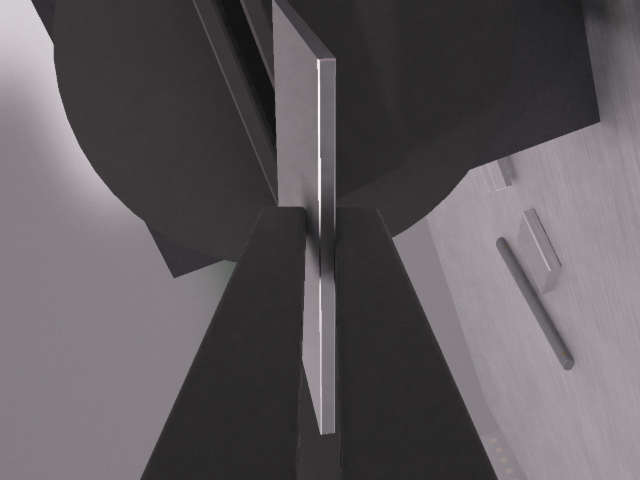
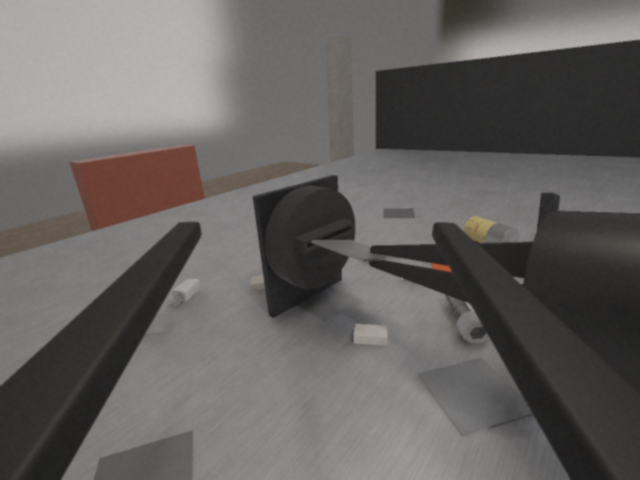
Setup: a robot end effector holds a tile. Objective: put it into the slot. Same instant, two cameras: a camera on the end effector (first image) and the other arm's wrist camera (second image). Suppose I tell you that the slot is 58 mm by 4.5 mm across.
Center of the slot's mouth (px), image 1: (266, 102)
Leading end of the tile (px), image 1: (282, 144)
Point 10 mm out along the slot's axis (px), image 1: (270, 118)
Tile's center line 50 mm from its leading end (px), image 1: (322, 254)
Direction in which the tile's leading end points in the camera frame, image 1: [-0.16, -0.42, 0.90]
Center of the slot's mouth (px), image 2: (330, 236)
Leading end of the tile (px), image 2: (332, 241)
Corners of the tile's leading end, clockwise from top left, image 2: (311, 240), (351, 240), (351, 242), (311, 242)
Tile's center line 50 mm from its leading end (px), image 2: (378, 257)
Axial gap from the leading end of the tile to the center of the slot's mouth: 8.9 mm
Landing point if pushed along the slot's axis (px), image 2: (325, 239)
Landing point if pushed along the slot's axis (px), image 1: (278, 129)

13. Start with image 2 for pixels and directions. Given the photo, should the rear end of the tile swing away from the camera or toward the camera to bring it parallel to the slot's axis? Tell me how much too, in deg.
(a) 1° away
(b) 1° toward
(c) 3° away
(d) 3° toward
d

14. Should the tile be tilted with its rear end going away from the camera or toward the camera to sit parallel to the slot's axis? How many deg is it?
Toward, 3°

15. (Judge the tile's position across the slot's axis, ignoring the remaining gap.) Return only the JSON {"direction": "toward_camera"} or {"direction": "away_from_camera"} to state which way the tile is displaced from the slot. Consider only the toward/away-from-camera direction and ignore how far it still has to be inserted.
{"direction": "toward_camera"}

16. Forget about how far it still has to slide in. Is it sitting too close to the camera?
Yes

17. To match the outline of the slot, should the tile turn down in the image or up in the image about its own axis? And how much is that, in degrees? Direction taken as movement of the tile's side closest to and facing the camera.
Down, 19°

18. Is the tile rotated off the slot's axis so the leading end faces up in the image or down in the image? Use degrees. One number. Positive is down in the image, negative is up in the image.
-1

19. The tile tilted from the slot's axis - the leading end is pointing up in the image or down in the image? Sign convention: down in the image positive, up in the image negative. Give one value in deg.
-1

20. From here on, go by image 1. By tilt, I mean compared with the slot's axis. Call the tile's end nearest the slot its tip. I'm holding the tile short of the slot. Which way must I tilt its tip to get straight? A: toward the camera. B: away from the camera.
A
